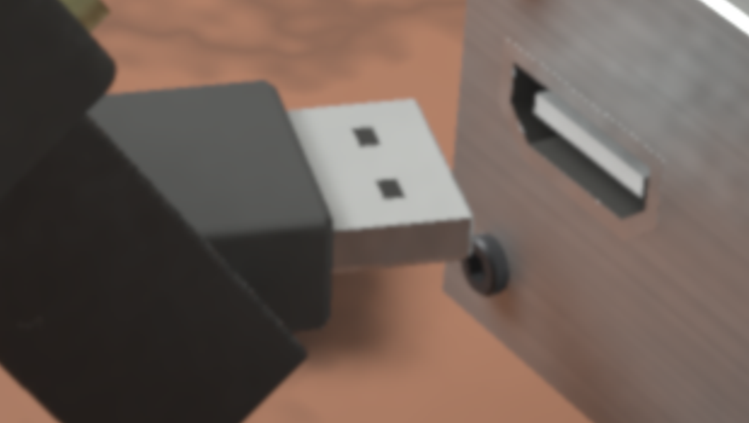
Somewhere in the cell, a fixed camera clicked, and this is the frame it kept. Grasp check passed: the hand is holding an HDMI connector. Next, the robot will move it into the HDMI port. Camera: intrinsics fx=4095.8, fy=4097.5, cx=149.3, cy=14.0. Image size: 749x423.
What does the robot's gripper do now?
Swing the HDMI connector's rear end 10 deg toward the bottom of the picture and 16 deg nearer to the camera, pivoting on its tip. Shift the HDMI connector 5 mm nearer to the camera. Then push it straight in.
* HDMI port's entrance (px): (577, 147)
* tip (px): (444, 187)
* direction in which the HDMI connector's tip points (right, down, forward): [0.98, -0.09, 0.17]
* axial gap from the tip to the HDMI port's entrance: 7 mm
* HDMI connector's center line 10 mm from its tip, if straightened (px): (306, 226)
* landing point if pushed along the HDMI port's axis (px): (534, 161)
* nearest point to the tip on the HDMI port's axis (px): (485, 173)
